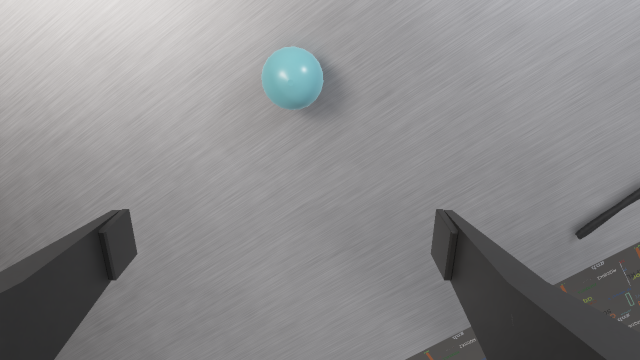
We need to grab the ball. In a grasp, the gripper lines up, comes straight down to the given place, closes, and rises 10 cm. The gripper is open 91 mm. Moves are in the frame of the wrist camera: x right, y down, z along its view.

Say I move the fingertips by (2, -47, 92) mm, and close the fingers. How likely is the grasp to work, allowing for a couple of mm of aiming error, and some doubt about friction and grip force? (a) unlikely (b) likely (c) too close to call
a

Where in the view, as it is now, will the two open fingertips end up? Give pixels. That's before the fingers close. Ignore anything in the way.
(218, 122) and (386, 122)

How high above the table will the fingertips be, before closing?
22 mm

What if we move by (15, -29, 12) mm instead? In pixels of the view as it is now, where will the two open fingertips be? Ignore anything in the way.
(196, 139) and (466, 139)

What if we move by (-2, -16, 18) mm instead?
(152, 179) and (412, 180)
